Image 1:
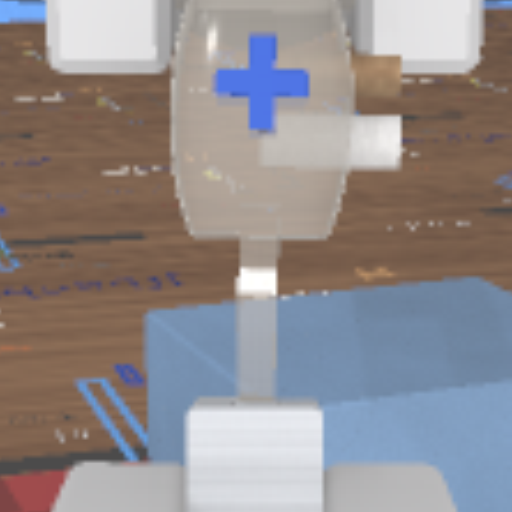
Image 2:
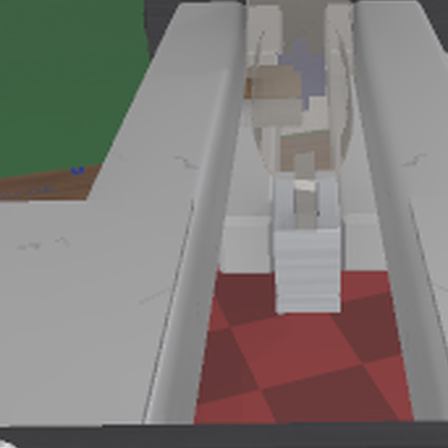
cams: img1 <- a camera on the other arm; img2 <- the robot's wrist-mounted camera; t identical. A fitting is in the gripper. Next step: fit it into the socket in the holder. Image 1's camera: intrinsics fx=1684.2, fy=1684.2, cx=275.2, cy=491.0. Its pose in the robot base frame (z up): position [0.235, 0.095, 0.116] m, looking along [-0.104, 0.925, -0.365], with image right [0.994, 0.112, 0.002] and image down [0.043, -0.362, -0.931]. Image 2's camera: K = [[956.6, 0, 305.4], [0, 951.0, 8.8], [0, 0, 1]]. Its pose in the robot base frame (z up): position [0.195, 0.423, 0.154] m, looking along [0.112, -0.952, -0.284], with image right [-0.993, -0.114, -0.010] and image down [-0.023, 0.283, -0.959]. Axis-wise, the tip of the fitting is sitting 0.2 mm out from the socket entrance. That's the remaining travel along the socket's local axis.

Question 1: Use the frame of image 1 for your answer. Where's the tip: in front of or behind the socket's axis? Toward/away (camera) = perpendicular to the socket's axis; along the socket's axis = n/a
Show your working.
Image 1: tip at [255, 397], socket at [255, 403]
Image 2: tip at [306, 218], socket at [306, 199]
Let g be the gap along the axis, d the offset away from image 1's camera, and s the offset to the right in image 1
s ≈ 0.0 mm
In image 1 it looks 0.5 mm out along the axis: 1.0 g + 0.06 d = 0.5
In image 2 it looks -3.6 mm out along the axis: 0.74 g - 0.68 d = -3.6
Solving: g = 0.2 mm, d = 5.5 mm
Answer: behind
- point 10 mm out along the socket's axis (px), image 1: [256, 301]
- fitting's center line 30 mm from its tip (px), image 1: [261, 98]
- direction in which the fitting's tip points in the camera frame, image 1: [-0.02, 0.99, 0.12]
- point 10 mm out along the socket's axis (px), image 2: [305, 160]
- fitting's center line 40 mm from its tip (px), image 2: [299, 46]
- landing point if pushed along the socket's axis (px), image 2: [306, 218]
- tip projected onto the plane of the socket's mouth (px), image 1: [255, 399]
